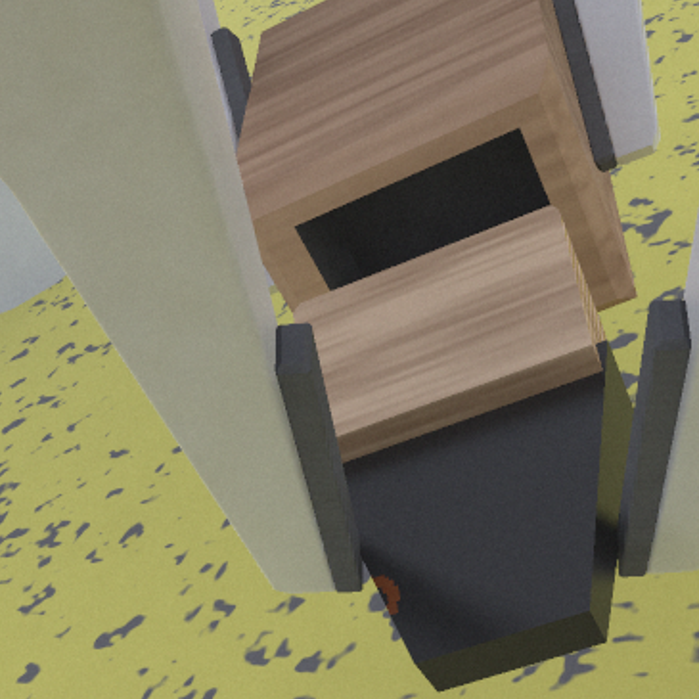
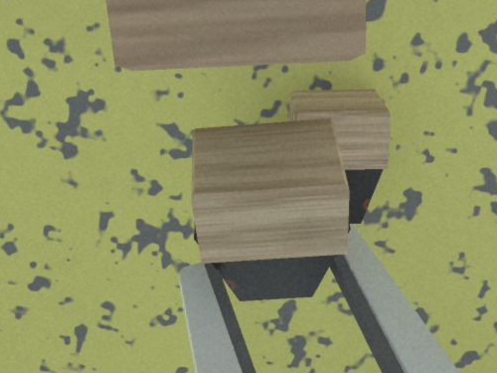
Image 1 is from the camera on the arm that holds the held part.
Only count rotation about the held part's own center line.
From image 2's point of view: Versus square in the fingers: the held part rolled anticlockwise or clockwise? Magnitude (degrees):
Clockwise, 17.7°
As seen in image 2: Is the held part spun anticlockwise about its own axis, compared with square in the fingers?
No
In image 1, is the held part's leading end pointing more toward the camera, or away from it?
Away
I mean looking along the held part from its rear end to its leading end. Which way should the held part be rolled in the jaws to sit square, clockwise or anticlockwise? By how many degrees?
Clockwise, 17.7°
